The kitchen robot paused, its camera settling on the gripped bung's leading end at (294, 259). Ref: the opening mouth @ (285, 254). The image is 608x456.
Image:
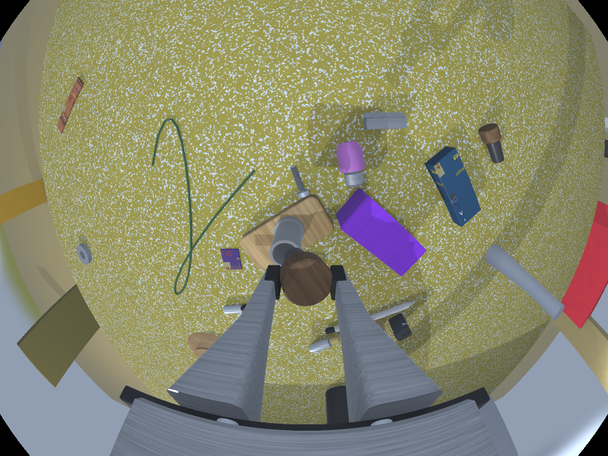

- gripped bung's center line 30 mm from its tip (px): (304, 277)
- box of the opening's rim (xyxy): [272, 243, 298, 265]
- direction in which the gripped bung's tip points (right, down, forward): [-0.21, -0.17, 0.96]
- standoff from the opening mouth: 19.1 mm
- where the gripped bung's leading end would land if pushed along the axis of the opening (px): (295, 245)
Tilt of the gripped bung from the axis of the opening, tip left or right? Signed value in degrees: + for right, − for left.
-10
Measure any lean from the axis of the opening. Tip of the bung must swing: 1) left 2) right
2
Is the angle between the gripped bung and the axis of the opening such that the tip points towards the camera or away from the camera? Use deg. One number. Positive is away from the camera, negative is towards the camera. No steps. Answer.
14
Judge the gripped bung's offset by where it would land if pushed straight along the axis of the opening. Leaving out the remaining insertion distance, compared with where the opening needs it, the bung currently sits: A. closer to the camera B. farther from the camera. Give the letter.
A
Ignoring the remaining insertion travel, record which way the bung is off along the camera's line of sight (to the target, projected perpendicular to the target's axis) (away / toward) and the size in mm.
Toward, 8.3 mm
